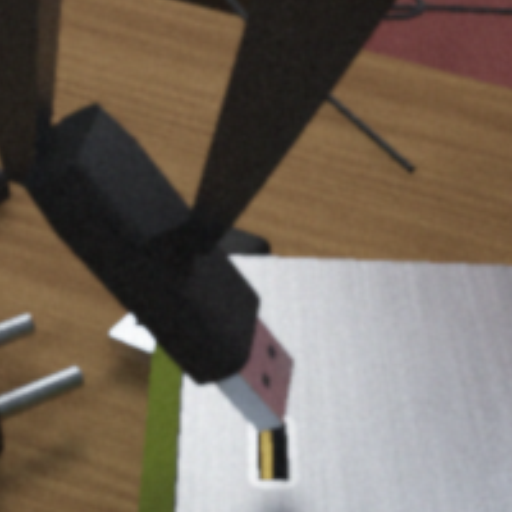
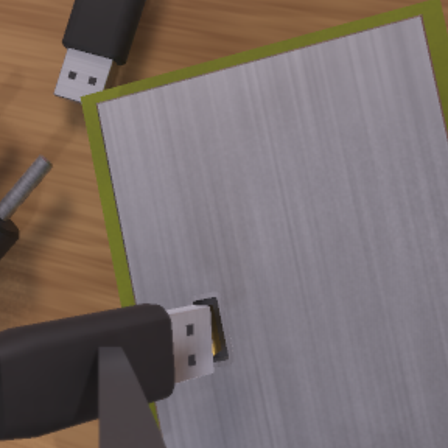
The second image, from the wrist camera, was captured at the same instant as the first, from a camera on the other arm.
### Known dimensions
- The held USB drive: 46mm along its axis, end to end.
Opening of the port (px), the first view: x=272, y=450
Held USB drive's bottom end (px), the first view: x=277, y=396
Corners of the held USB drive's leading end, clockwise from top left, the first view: x=269, y=369, x=296, y=360, x=285, y=425, x=257, y=434
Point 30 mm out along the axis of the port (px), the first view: x=284, y=284
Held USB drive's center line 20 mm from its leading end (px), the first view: x=193, y=299
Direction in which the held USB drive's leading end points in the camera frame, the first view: [0.48, 0.62, 0.62]
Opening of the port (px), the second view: x=210, y=330
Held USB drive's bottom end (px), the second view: x=203, y=338
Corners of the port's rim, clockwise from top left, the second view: x=192, y=301, x=216, y=296, x=229, y=359, x=204, y=364
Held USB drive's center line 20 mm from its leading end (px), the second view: x=120, y=358
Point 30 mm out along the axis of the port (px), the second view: x=185, y=340
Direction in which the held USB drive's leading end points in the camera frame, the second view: [0.75, -0.12, 0.65]
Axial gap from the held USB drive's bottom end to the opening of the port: 12 mm
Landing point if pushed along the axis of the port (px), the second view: x=211, y=334
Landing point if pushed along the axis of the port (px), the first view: x=273, y=455
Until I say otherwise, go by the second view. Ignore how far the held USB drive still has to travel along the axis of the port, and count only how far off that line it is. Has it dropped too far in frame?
Yes
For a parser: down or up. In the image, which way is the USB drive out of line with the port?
down
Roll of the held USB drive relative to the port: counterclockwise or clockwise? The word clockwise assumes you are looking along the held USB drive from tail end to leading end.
Clockwise
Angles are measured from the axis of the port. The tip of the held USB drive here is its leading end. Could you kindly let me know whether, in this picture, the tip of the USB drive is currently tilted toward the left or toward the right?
The tip is tilted toward the right.
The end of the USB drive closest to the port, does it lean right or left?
It leans right.
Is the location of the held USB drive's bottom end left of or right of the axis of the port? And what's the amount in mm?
0 mm
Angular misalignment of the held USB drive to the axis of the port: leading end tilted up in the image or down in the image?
Up
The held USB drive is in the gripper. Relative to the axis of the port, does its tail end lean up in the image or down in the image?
Down
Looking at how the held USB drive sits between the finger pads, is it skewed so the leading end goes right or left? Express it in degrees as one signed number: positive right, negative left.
49
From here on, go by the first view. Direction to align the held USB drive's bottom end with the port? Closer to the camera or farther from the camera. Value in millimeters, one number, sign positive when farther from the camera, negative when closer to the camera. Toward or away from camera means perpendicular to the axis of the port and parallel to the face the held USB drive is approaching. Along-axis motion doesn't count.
1
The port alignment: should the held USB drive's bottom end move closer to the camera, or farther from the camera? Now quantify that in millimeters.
1 mm farther
